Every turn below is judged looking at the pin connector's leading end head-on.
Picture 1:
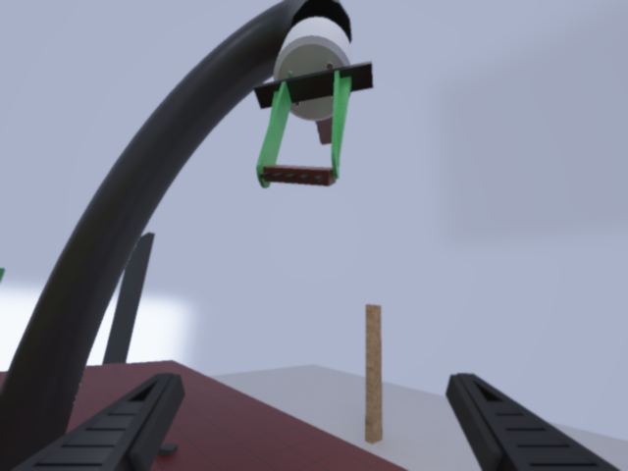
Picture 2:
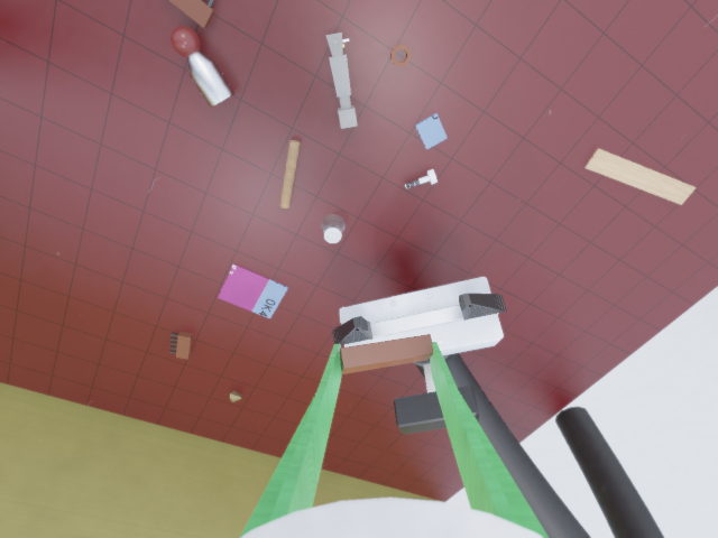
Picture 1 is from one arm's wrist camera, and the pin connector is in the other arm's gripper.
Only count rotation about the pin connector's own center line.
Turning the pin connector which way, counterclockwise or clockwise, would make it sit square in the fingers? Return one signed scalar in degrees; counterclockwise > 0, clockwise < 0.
10

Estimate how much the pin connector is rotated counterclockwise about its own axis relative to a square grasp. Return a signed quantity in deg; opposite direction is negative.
-10
